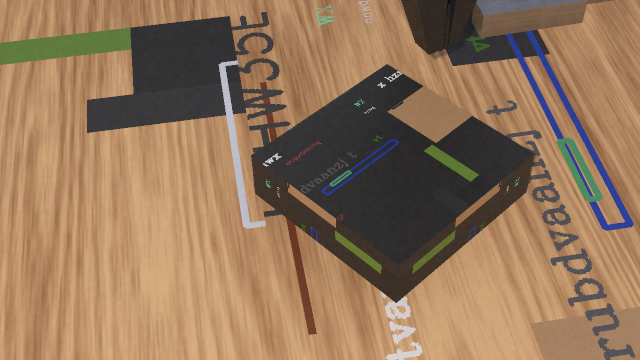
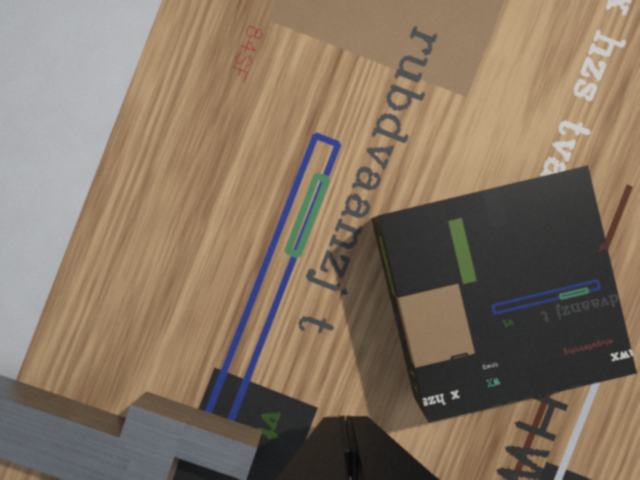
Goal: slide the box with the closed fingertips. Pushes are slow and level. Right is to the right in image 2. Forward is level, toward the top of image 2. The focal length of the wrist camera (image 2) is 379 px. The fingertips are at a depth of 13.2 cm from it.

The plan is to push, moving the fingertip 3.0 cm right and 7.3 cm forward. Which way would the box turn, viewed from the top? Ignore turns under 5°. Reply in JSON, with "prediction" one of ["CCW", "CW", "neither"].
{"prediction": "CW"}
